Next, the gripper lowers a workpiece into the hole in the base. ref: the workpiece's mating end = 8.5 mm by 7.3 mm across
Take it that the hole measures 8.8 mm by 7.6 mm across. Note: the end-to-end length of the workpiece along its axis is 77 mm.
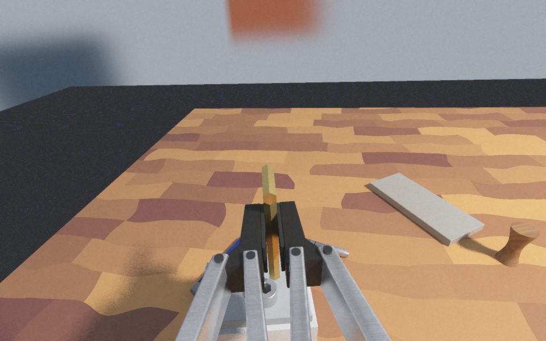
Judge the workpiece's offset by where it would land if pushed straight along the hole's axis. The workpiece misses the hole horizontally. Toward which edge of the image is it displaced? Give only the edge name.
right
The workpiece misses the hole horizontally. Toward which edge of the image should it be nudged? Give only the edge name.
left
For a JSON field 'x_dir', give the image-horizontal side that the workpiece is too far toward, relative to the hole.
right
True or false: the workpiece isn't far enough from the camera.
False
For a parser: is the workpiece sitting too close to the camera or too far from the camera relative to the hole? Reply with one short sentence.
It is too far from the camera.
